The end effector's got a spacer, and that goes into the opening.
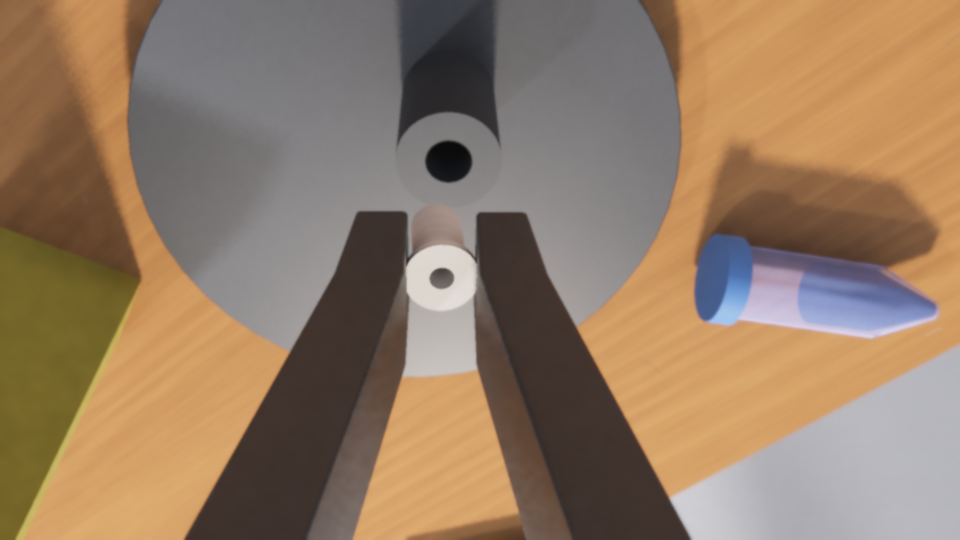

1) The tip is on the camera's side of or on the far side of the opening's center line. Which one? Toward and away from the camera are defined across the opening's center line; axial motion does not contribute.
far side
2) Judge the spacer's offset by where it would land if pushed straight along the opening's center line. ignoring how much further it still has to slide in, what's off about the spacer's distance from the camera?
it's too far
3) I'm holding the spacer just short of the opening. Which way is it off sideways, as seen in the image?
Left.
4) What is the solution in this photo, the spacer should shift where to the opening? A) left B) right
B
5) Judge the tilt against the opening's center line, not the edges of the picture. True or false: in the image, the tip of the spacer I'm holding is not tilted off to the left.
False
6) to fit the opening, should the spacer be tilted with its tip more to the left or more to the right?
right
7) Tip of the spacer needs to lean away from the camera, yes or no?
No
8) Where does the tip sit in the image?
(436, 227)
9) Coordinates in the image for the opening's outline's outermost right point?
(472, 162)
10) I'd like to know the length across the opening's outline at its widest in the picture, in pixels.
47
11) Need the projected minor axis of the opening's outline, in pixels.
42
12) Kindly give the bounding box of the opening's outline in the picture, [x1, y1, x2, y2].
[425, 140, 472, 182]
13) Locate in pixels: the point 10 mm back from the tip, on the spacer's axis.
(438, 251)
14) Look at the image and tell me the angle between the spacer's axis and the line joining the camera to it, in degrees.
26.9
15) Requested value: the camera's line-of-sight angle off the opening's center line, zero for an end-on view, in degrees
26.8
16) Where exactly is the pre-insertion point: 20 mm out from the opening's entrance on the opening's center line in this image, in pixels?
(449, 208)
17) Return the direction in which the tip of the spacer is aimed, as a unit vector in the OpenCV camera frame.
[-0.09, -0.49, 0.87]
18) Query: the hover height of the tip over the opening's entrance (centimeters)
2.5
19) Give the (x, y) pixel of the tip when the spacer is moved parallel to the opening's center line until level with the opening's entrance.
(437, 167)
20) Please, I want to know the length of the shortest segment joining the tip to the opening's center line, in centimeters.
0.3
